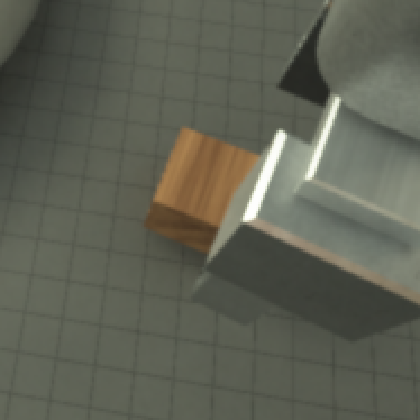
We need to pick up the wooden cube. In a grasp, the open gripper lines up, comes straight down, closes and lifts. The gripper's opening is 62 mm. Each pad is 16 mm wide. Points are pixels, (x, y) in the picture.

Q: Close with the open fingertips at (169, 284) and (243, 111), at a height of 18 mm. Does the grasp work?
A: Yes
